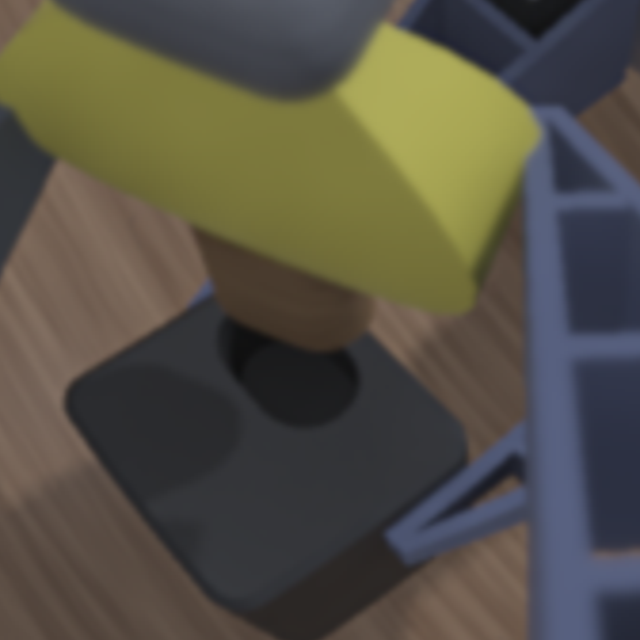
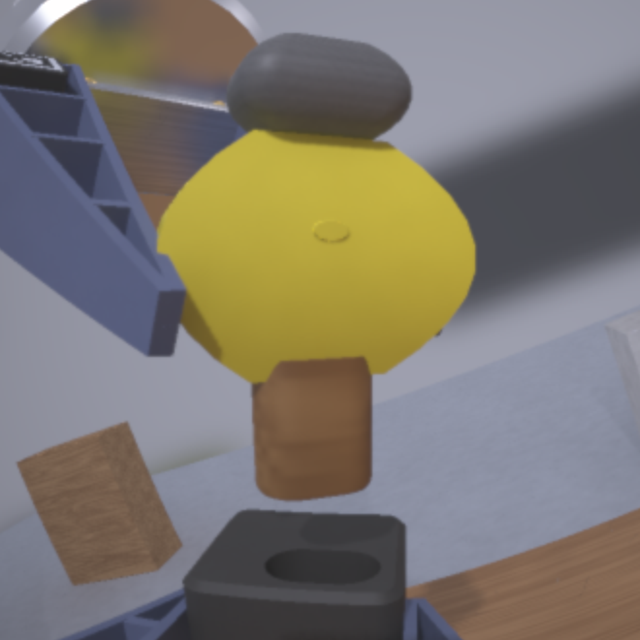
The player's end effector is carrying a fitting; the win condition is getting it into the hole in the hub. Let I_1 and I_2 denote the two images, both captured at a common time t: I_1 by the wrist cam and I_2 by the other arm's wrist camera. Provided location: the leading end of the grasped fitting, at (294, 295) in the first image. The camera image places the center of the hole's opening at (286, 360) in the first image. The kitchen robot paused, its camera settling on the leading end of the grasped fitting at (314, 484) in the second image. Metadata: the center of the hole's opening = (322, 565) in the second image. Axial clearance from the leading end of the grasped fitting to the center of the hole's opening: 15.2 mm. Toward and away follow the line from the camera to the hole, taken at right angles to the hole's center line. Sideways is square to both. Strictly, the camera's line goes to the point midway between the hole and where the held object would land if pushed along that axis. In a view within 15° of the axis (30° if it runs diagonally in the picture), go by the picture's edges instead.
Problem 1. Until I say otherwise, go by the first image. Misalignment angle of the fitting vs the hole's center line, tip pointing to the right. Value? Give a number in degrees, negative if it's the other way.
-3
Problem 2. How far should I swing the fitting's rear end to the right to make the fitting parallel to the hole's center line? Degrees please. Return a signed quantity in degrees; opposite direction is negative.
-3
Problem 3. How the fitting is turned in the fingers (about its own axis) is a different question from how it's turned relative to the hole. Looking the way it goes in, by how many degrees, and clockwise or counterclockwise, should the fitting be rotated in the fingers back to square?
It should be rotated 19° counterclockwise back to square.
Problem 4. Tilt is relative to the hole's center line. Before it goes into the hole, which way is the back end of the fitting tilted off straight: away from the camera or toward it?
The back end is tilted 2° away from the camera.
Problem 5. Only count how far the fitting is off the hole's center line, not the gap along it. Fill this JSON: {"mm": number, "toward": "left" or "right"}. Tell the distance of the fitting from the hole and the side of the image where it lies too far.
{"mm": 3.4, "toward": "right"}
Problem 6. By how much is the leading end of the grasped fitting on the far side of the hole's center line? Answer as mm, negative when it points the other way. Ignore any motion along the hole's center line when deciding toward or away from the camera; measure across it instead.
1.1
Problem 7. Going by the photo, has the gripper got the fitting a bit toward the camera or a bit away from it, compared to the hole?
A bit away from the camera, 1.1 mm.
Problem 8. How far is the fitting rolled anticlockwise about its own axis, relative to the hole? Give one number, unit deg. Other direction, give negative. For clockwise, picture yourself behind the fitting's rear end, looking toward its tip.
27
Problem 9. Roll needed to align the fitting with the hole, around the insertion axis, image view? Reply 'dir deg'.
cw 27
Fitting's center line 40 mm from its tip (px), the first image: (246, 81)
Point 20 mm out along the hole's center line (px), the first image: (258, 297)
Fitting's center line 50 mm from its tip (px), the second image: (315, 132)
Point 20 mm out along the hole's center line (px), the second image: (317, 446)
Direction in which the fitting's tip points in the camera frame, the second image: [-0.02, 1.00, 0.04]
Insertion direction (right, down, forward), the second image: [0.00, 1.00, -0.02]
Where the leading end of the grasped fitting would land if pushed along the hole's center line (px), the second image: (318, 576)
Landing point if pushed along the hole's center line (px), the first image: (312, 342)
